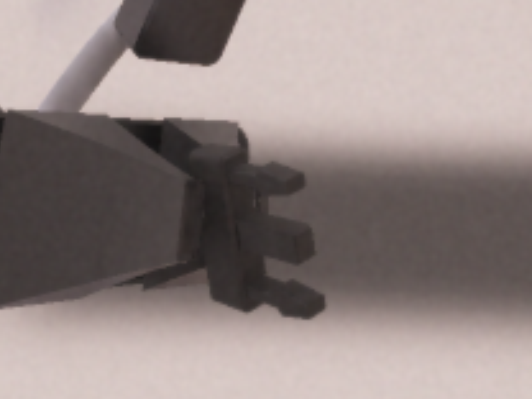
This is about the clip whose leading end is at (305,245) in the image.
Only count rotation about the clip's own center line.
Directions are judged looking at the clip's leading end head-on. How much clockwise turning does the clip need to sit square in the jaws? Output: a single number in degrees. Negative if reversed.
20
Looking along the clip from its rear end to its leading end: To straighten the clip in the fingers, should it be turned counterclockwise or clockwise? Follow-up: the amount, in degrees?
Counterclockwise, 20 deg
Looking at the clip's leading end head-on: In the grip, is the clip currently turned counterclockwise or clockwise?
Counterclockwise
